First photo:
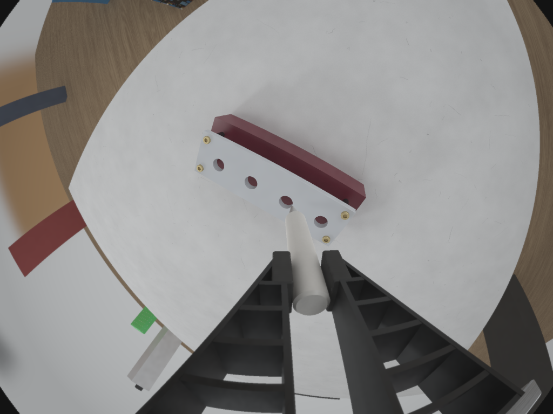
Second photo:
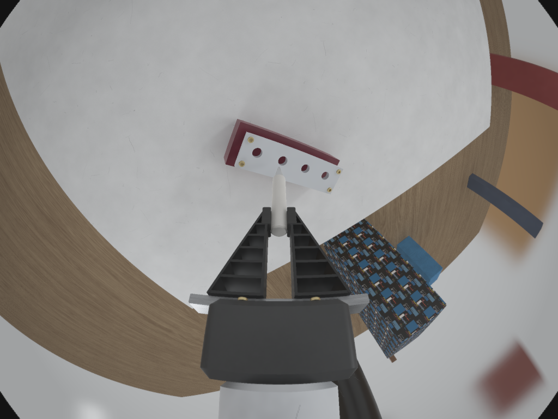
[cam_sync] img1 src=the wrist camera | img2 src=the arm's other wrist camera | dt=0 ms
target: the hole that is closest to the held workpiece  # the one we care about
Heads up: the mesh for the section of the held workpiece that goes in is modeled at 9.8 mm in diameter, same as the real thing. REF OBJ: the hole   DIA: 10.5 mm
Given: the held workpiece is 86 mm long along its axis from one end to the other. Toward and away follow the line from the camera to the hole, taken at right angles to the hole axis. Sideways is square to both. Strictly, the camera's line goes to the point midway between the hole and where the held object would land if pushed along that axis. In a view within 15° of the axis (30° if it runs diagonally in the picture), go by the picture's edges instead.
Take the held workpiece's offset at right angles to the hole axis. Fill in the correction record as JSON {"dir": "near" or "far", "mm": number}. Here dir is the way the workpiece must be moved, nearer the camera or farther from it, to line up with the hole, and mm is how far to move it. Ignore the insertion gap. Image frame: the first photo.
{"dir": "far", "mm": 5.5}

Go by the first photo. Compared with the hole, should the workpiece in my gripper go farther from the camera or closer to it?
It should go farther from the camera.

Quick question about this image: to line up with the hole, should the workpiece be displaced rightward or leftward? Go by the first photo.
It should be displaced leftward.

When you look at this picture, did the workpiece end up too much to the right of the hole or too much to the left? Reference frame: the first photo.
right

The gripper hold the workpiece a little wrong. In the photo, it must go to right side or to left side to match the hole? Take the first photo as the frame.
Left side

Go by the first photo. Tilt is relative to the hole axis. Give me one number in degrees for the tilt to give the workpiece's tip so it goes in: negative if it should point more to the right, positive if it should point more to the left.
-12.4°

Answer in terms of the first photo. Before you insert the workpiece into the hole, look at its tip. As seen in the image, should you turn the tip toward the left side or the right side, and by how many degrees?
The right side, 12.4 degrees

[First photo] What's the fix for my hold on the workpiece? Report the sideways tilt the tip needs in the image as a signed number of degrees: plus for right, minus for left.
12.4°

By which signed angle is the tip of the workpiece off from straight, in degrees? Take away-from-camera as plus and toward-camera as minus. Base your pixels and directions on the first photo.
+16.3°

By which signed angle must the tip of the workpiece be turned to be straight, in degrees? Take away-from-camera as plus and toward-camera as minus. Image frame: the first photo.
-16.3°
